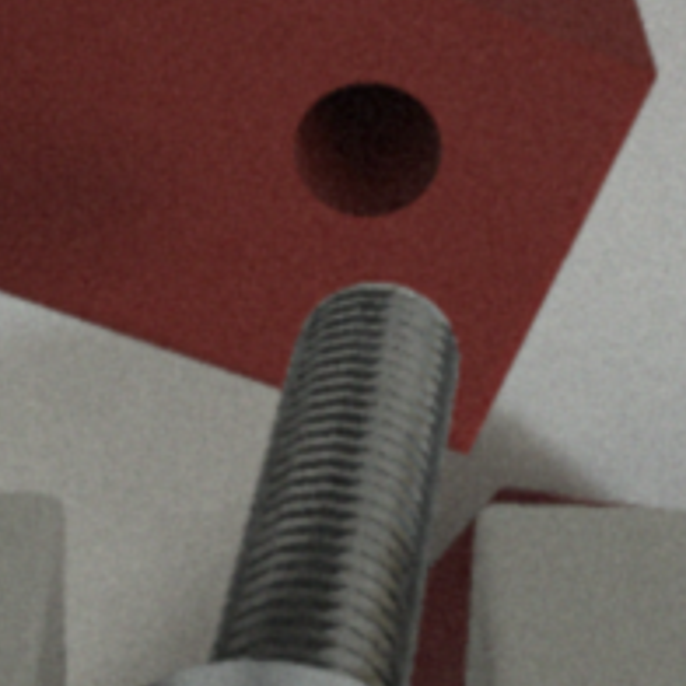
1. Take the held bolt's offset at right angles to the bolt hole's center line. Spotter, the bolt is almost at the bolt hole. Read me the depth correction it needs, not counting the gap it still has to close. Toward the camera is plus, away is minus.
-1 mm
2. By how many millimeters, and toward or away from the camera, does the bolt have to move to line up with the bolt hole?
1 mm away from the camera.
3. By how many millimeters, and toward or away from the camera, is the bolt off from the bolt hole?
1 mm toward the camera.
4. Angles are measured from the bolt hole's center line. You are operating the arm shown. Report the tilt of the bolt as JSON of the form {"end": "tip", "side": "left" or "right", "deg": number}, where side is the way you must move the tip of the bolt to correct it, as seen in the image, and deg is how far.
{"end": "tip", "side": "left", "deg": 7}
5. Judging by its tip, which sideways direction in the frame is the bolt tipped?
Right
